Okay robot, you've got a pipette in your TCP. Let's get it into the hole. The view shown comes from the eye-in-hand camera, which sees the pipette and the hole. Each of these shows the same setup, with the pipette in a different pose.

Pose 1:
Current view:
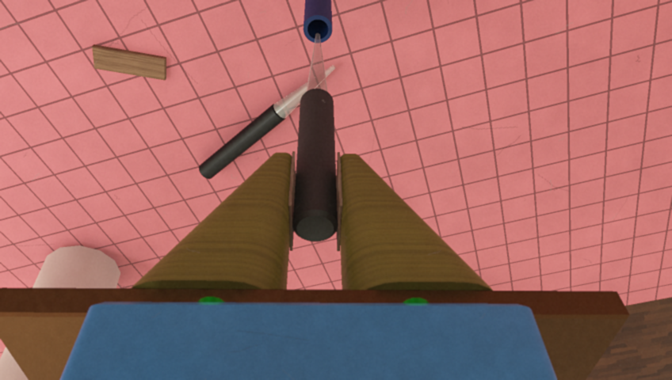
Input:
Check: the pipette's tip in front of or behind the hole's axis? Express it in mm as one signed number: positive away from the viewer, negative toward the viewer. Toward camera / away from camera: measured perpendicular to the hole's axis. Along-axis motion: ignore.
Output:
0.0

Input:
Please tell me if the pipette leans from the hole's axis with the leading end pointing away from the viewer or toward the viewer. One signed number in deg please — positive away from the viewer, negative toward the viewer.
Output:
0

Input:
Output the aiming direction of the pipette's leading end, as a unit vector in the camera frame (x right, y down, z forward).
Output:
[-0.02, -0.65, 0.76]

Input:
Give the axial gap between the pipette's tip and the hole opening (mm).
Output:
5.4 mm

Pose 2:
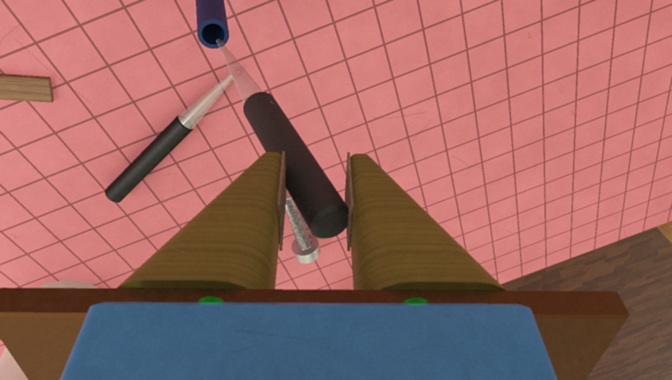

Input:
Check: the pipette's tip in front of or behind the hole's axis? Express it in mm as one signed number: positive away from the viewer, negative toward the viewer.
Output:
2.5

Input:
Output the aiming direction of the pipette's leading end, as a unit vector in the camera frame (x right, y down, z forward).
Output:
[-0.41, -0.61, 0.68]

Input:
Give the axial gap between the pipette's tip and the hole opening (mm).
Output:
0.3 mm
